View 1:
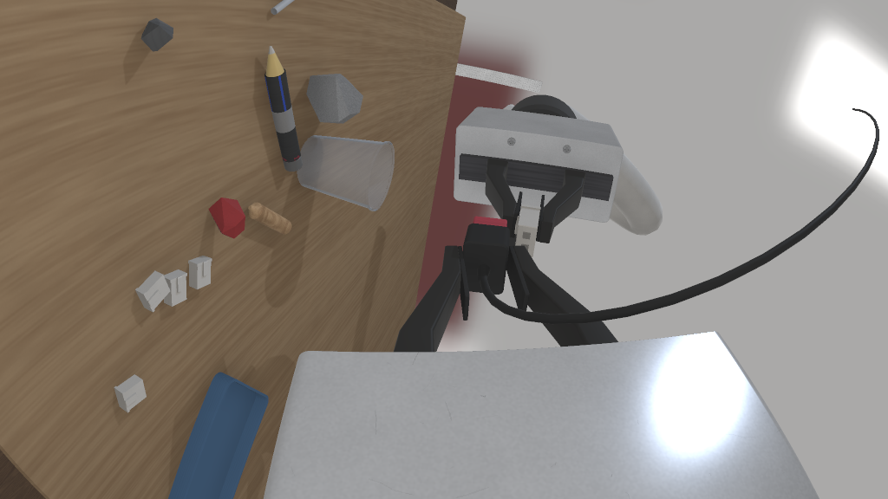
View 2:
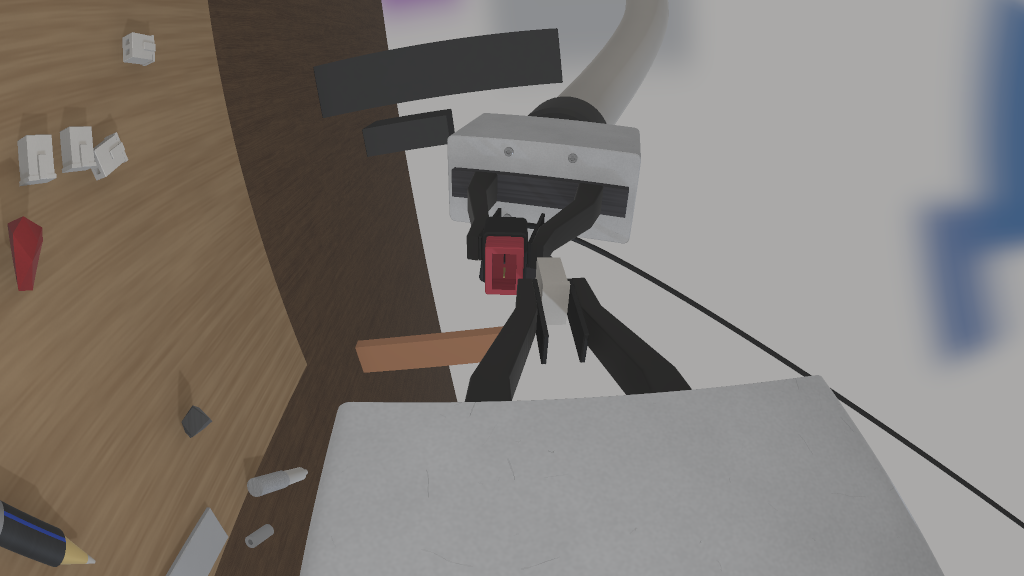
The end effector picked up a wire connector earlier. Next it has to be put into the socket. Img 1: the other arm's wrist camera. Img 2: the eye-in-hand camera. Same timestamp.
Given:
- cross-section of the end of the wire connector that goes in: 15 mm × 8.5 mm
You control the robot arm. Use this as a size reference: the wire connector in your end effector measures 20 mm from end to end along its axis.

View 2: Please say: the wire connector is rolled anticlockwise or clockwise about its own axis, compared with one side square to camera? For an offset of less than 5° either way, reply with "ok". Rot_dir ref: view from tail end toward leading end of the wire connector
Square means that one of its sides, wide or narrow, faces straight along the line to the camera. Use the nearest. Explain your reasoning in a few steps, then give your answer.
Across its leading end, its midline runs from (535, 274) to (558, 274)
Square to the camera, that would run from (536, 277) to (558, 271)
So it's rolled about 16° clockwise
Final answer: clockwise
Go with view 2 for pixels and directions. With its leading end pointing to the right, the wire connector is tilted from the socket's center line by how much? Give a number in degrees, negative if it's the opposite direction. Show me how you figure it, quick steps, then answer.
Leading end at (547, 274)
10 mm back along its center line: (550, 289)
If it were straight, that would be at (548, 289)
The difference has a component of 2.4 px to the right
At about 2.84 px/mm, that's 2.4 / 2.84 = 0.8 mm
Its tail end leans asin(0.8 / 10) = 5° that way, so its leading end points to the left
Final answer: -5
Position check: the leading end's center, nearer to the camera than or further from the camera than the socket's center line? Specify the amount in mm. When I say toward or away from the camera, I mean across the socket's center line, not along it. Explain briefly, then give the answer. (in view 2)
Leading end at (547, 274), socket at (504, 272)
Gap along the axis ≈ 0.5 mm
Pushed straight in, it lands at (547, 273)
Its miss has a component of 2.1 px further from the camera
Scale that way ≈ 2.31 px/mm
Offset = 2.1 / 2.31 = 0.9 mm
Final answer: further, 0.9 mm
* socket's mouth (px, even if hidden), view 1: (488, 238)
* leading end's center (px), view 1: (525, 241)
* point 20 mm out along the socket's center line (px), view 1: (492, 217)
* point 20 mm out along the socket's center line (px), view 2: (502, 303)
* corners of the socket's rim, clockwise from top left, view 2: (491, 253), (516, 254), (515, 290), (491, 289)
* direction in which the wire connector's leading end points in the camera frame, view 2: [-0.07, -0.54, 0.84]
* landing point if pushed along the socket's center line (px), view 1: (525, 242)
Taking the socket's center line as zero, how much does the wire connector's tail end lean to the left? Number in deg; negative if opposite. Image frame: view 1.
-5
